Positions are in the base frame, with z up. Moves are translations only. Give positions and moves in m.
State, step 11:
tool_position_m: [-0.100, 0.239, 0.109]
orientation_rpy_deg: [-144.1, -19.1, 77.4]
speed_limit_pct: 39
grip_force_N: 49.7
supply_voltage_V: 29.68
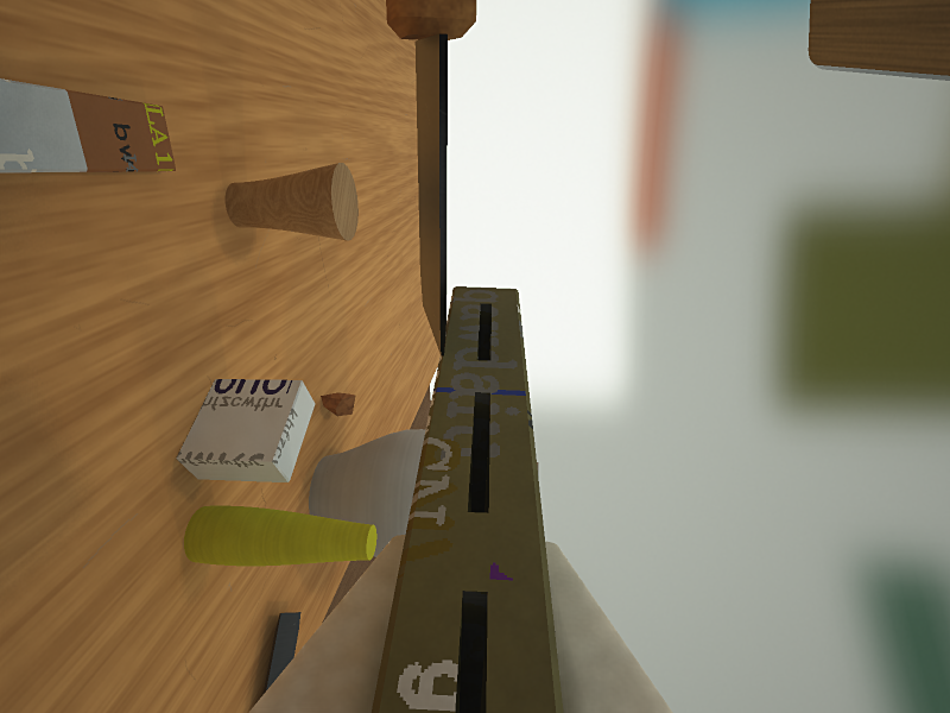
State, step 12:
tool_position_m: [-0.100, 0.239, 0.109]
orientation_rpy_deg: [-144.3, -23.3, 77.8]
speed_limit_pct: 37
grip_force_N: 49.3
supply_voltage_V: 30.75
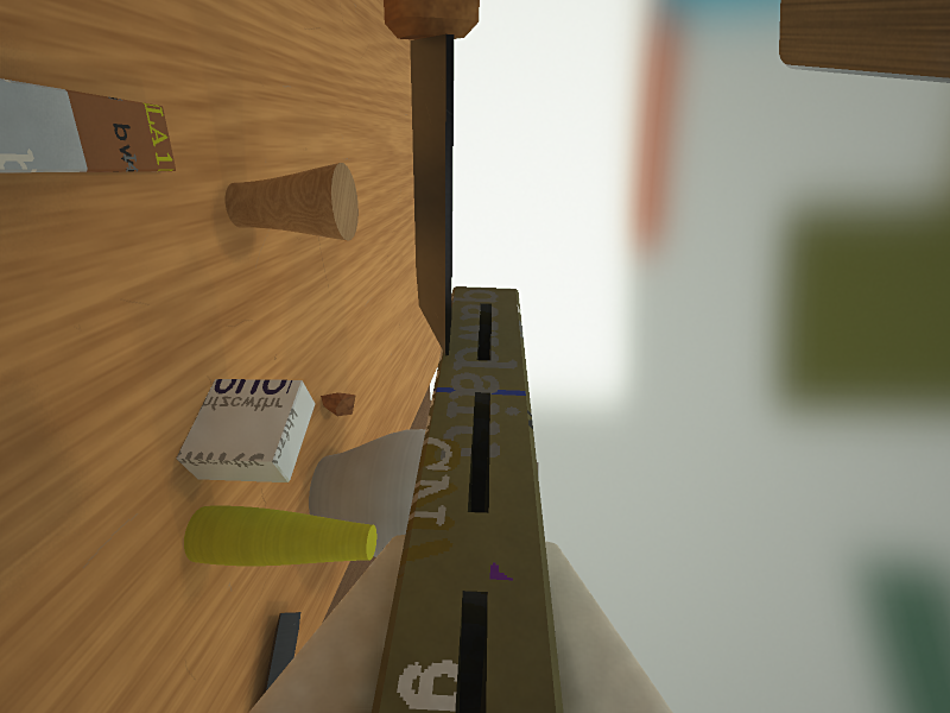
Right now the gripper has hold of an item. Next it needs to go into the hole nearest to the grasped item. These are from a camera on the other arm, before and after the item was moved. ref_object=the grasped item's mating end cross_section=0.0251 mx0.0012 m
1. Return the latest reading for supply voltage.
30.75 V
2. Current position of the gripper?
[-0.100, 0.239, 0.109]
